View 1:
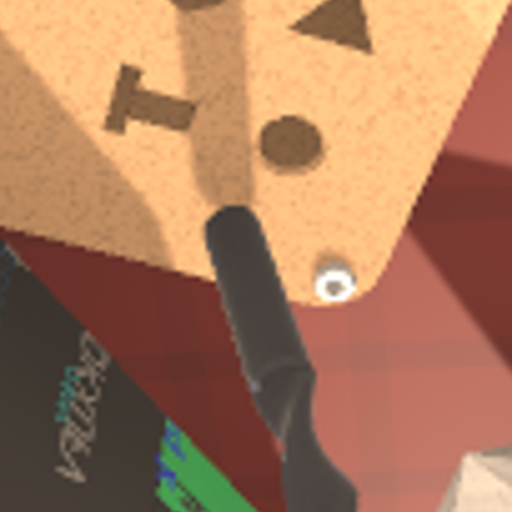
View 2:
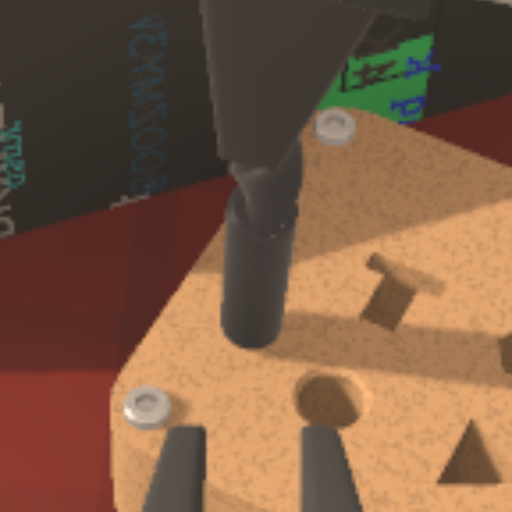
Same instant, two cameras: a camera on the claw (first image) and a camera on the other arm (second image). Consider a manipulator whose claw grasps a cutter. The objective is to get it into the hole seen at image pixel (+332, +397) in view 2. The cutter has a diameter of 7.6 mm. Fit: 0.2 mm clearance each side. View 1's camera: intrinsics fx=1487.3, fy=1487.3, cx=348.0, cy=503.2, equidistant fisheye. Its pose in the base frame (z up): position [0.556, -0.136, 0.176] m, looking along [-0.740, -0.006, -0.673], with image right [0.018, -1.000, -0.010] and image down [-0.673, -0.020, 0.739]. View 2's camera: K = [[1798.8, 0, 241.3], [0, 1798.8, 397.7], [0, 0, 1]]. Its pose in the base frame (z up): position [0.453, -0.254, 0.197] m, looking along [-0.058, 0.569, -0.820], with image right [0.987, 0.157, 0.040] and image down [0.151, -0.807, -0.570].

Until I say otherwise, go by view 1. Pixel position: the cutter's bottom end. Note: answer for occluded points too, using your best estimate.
(230, 226)

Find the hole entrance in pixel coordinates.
(289, 145)

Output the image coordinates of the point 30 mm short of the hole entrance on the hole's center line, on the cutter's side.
(278, 298)

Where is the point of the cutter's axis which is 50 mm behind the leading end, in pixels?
(321, 496)

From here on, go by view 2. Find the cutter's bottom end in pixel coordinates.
(251, 323)

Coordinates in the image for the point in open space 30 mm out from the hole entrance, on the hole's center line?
(355, 237)

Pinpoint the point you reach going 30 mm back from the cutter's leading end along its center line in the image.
(261, 216)

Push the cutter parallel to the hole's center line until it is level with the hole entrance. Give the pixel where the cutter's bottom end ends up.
(250, 334)

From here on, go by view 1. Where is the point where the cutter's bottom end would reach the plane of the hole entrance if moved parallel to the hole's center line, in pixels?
(231, 216)

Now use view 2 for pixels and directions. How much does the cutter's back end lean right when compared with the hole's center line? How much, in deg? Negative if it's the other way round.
+1

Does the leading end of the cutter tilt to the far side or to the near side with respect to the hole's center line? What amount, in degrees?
far side, 15°

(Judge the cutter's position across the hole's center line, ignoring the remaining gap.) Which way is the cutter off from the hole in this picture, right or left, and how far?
Left, 11 mm

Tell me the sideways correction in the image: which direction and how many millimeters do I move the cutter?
Right, 11 mm

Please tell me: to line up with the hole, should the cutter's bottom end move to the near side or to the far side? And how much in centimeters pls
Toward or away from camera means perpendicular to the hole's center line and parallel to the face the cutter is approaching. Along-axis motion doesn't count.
near side, 0.8 cm

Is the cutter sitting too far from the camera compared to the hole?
Yes

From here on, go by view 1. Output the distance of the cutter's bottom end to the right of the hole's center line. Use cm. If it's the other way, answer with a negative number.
-0.6
